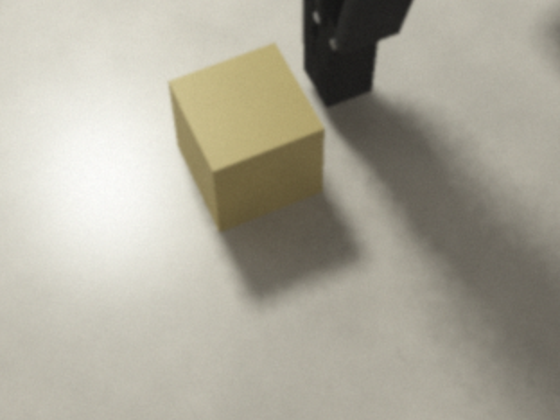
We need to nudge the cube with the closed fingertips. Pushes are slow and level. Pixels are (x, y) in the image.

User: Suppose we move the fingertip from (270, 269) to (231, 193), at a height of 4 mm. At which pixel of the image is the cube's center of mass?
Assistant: (247, 137)

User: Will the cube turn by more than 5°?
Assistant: Yes.
